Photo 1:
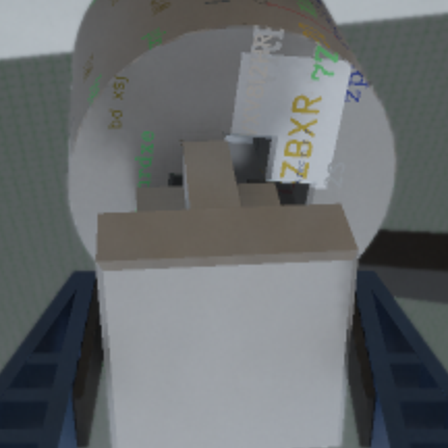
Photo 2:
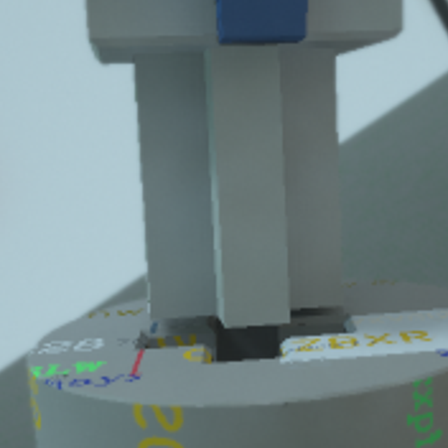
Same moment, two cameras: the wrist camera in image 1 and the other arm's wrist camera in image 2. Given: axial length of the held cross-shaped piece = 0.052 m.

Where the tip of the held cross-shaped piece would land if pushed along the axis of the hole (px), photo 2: (245, 319)
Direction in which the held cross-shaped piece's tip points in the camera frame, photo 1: [-0.08, -0.56, 0.83]
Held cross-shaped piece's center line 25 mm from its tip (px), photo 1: (215, 272)
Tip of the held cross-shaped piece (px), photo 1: (205, 204)
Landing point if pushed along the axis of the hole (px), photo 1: (205, 200)
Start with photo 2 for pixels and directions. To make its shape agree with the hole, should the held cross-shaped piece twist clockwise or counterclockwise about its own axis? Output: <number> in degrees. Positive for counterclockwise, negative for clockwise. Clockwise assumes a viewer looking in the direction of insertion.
-7.0
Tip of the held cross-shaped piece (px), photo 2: (244, 306)
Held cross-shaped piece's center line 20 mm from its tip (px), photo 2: (237, 166)
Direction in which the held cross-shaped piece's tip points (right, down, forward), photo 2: [0.04, 0.99, 0.16]
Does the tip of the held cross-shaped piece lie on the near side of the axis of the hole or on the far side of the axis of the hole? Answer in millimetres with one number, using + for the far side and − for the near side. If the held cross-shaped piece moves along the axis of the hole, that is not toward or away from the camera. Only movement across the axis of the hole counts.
7.1
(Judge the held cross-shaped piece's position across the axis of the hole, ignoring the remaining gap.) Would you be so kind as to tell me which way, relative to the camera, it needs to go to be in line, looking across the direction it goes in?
Toward the camera
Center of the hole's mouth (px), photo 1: (240, 202)
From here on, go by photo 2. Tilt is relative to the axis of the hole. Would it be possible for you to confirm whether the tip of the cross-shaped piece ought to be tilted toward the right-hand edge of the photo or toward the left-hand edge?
It ought to be tilted toward the right-hand edge.
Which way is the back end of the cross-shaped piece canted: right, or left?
It's canted right.
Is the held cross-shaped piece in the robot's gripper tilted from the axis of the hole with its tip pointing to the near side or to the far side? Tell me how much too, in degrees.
Near side, 1.8 deg
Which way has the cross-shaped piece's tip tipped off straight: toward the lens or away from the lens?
Toward the lens, by 1.8°.
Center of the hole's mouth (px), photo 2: (246, 331)
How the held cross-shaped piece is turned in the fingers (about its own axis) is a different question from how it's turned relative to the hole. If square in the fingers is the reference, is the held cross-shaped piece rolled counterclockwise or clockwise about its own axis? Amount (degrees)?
0.0 deg
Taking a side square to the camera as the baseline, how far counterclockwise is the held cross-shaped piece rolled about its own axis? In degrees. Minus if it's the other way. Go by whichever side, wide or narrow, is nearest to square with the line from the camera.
6.6
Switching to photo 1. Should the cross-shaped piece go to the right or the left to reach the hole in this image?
The right
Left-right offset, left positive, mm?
6.7 mm
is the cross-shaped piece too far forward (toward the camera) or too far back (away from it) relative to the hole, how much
too far forward, 2.2 mm
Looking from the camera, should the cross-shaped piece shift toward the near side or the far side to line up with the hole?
Far side
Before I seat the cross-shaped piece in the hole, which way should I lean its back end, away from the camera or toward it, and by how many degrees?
Away from the camera, by 2.2 degrees.
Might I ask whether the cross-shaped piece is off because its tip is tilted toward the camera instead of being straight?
No
